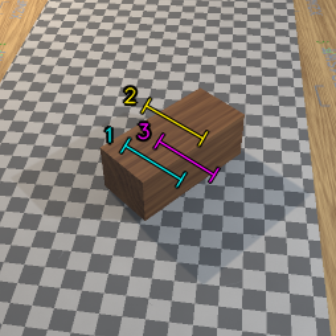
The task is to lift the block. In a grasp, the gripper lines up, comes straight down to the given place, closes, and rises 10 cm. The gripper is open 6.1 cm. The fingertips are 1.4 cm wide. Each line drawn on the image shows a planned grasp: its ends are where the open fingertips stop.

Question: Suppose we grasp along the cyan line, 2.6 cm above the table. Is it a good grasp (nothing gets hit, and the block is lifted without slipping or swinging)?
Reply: Yes
